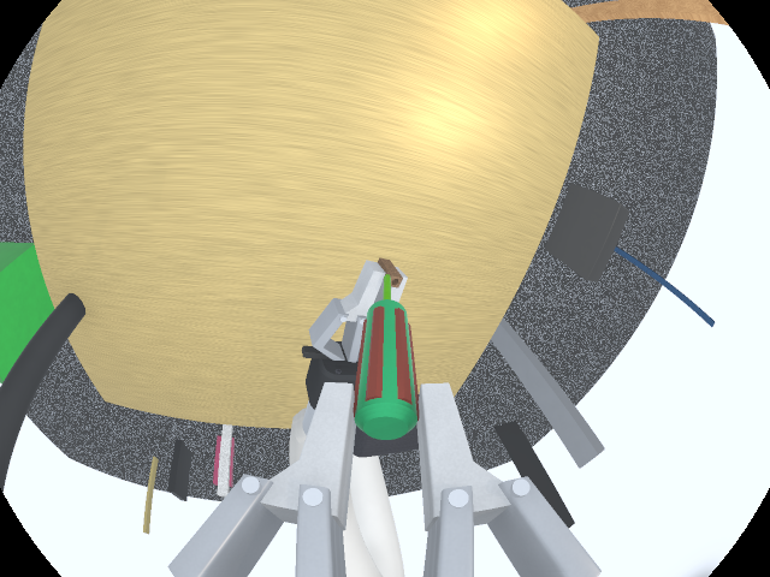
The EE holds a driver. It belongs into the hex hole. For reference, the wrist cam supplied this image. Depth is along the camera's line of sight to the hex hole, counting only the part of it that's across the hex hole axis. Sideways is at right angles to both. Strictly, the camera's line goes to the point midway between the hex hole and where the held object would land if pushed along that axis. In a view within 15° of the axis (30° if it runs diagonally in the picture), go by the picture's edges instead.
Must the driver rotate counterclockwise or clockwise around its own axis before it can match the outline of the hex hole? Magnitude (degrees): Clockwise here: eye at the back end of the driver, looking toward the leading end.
Unclear from this view: somewhere between 41° clockwise and 14° counterclockwise. A closer look or another angle would help.

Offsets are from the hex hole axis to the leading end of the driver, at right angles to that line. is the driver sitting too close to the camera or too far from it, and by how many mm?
too close to the camera, 9.9 mm

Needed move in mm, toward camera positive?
-9.9 mm

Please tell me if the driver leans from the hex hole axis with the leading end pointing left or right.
right

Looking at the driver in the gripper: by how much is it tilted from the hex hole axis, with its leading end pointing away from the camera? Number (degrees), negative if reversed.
16

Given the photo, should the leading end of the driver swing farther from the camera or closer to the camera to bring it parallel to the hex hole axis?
closer

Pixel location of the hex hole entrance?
(395, 282)

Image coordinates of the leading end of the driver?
(387, 277)

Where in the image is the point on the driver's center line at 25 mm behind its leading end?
(387, 295)

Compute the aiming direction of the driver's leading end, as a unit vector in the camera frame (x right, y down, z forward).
[0.01, -0.46, 0.89]

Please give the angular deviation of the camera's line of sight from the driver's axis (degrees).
25

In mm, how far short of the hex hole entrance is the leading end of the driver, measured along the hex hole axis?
3.0 mm

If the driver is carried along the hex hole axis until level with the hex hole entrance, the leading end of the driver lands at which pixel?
(385, 274)
